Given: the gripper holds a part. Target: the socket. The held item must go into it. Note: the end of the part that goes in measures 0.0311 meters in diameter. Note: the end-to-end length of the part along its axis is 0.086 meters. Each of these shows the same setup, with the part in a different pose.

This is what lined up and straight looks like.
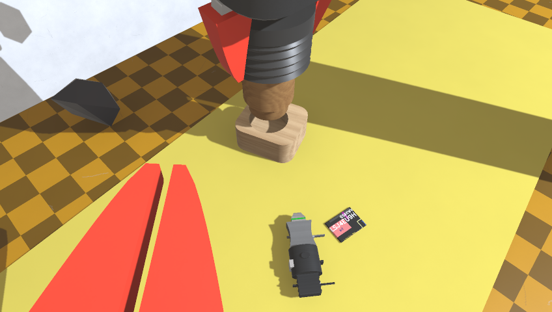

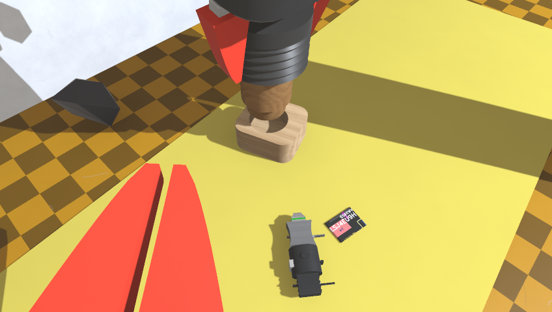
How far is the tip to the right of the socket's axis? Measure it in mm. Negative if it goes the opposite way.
-1.8

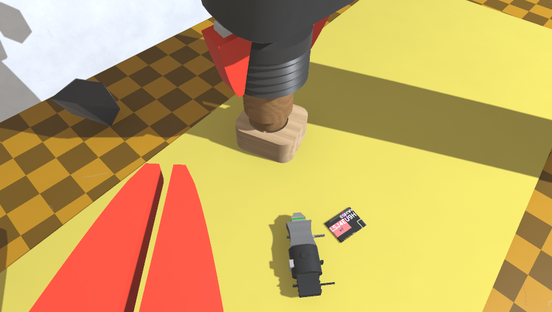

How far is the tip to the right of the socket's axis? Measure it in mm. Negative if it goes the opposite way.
-0.2
